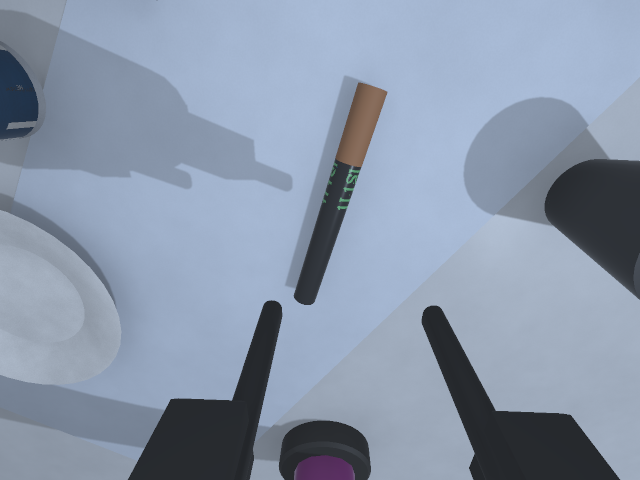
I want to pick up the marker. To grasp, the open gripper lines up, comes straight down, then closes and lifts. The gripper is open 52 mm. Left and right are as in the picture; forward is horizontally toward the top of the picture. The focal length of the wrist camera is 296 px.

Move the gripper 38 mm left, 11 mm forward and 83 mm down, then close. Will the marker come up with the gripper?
No.

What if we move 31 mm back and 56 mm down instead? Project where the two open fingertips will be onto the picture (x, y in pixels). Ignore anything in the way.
[299, 290] and [387, 293]

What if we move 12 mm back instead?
[284, 334] and [417, 339]

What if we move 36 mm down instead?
[293, 263] and [400, 266]

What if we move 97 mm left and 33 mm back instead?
[64, 367] and [183, 372]
